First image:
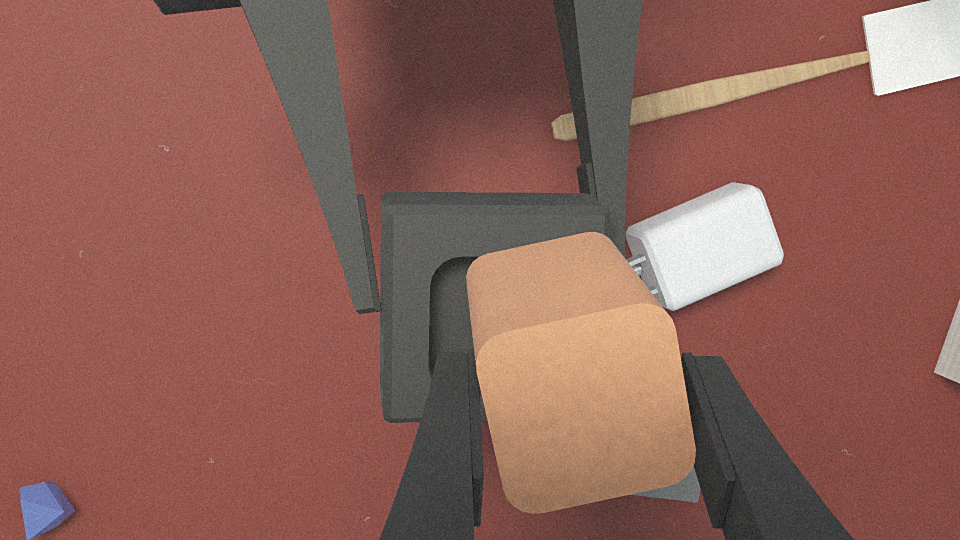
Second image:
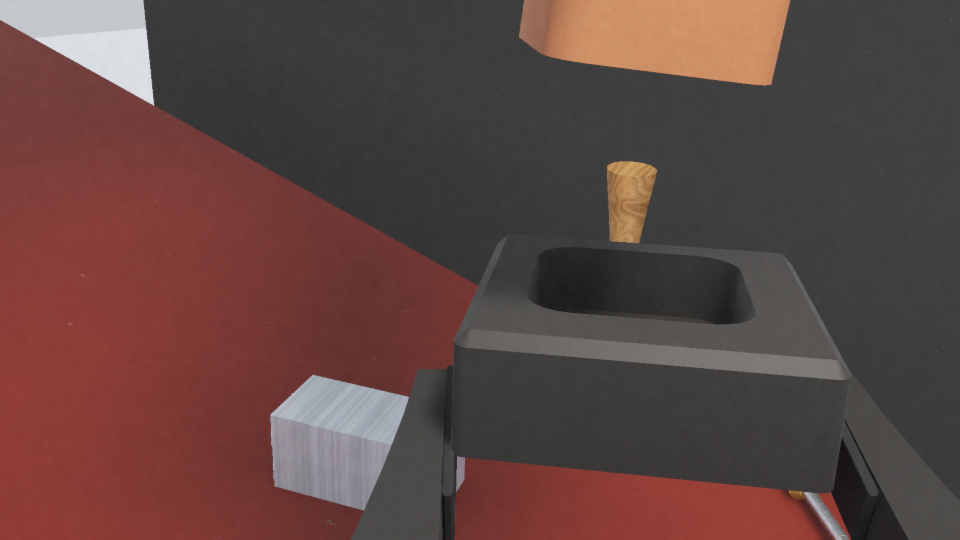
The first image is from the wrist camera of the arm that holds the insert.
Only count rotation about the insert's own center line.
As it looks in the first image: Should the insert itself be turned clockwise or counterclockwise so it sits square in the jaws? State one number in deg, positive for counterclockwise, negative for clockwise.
-14
